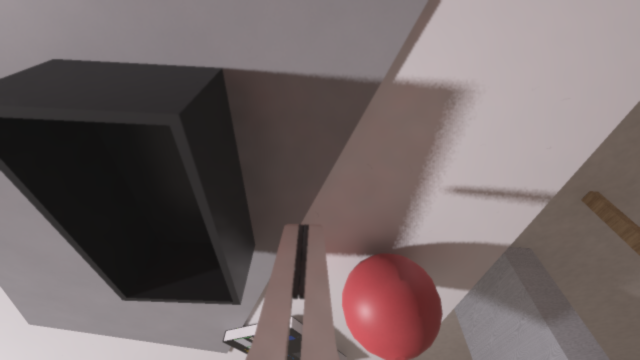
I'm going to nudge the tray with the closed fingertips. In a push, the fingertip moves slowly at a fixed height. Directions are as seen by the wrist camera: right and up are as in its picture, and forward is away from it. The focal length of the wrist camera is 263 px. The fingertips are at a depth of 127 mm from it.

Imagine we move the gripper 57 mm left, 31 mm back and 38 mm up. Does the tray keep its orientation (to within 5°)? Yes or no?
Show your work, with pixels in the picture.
The push goes from [304, 226] to [144, 138].
In the picture, it goes mostly left.
The center of mass is at [168, 197]. Projected to the push's height, it's at [150, 225].
The push's line passes above the center of mass.
Pushing left, above the center of mass, turns it counterclockwise.
Answer: No
